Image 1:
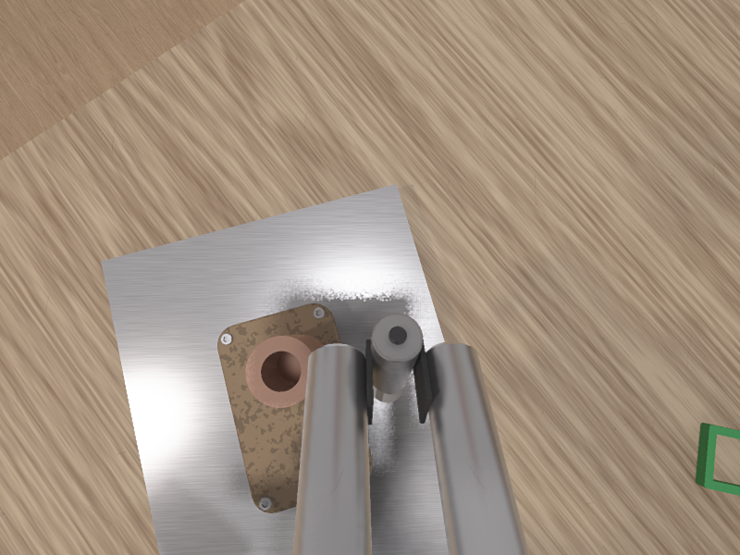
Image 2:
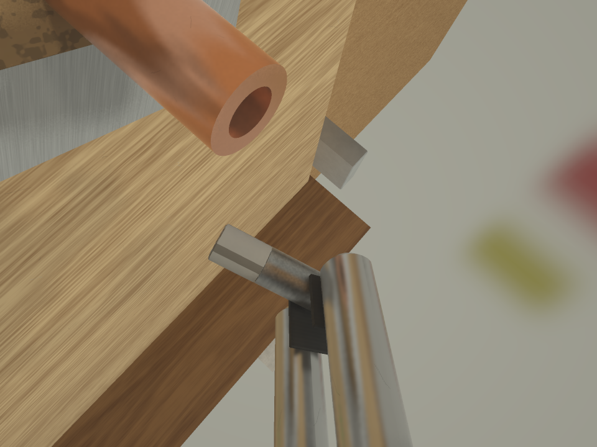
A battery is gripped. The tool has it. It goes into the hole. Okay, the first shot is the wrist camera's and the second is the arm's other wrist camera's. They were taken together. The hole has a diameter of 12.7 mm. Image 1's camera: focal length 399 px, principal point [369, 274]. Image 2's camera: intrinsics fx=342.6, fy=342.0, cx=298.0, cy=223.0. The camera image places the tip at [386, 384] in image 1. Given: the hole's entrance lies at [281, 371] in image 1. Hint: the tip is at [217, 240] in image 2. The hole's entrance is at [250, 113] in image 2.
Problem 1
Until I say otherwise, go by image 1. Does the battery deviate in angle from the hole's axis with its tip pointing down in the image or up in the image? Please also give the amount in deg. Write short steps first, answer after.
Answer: Tip at [386, 384]
30 mm back along its center line: [393, 356]
If it were straight, that would be at [396, 402]
The difference has a component of 45.3 px up in the image
At about 4.48 px/mm, that's 45.3 / 4.48 = 10.1 mm
Its tail end leans asin(10.1 / 30) = 20° that way, so its tip points down in the image
Answer: 20° down
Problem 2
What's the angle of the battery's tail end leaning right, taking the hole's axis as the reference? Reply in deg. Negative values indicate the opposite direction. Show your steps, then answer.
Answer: Tip at [386, 384]
30 mm back along its center line: [393, 356]
If it were straight, that would be at [396, 402]
The difference has a component of 2.8 px left
At about 4.35 px/mm, that's 2.8 / 4.35 = 0.6 mm
Its tail end leans asin(0.6 / 30) = 1° that way, so its tip points right
Answer: -1
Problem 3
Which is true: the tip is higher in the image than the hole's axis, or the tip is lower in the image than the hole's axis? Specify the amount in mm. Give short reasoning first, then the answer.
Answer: Tip at [386, 384], hole at [281, 371]
Gap along the axis ≈ 8.1 mm
Pushed straight in, it lands at [384, 381]
Its miss has a component of 10.5 px down in the image
Scale that way ≈ 3.22 px/mm
Offset = 10.5 / 3.22 = 3.3 mm
Answer: 3.3 mm lower
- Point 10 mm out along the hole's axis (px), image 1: [274, 374]
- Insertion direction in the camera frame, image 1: [-0.04, 0.14, 0.99]
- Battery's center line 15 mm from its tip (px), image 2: [268, 267]
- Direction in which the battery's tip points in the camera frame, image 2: [-0.87, -0.47, -0.14]
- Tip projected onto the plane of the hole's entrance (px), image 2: [194, 220]
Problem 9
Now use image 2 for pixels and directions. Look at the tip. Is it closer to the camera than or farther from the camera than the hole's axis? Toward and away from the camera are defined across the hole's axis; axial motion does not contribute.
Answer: Farther
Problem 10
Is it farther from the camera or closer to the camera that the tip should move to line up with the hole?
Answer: Closer
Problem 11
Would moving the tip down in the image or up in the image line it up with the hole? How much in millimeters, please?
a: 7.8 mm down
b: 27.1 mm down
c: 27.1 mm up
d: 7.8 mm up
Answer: c
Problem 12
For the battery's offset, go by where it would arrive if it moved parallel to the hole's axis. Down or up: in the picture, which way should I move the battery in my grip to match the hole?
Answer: up
